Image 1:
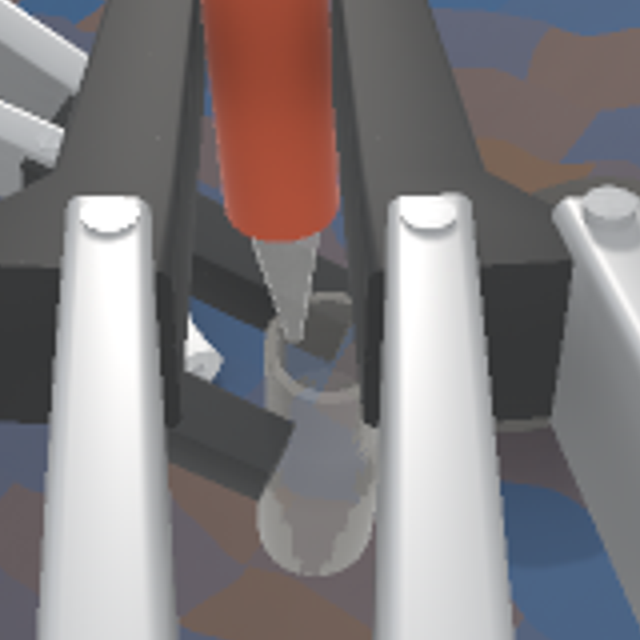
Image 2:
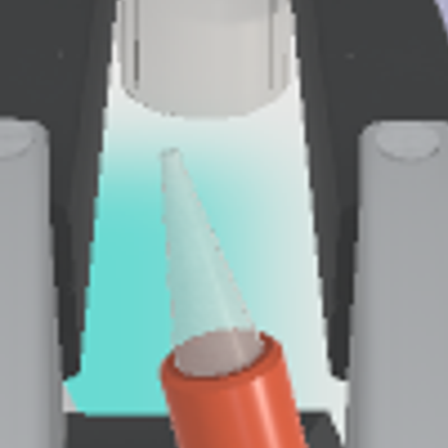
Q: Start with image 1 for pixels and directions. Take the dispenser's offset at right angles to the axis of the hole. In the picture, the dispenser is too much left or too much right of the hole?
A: Too much left
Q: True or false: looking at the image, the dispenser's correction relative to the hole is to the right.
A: True
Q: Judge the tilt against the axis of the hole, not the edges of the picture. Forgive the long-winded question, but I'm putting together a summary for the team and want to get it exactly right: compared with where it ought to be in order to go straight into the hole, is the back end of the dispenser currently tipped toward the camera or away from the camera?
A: Away
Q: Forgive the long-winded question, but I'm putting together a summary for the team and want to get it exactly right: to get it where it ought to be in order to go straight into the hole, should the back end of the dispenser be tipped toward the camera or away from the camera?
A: Toward
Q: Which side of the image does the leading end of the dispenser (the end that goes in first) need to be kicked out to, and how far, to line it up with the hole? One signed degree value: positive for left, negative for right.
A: 4.5°
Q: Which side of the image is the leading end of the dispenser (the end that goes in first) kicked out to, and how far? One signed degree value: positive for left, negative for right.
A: -4.5°
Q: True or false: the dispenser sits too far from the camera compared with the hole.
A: False
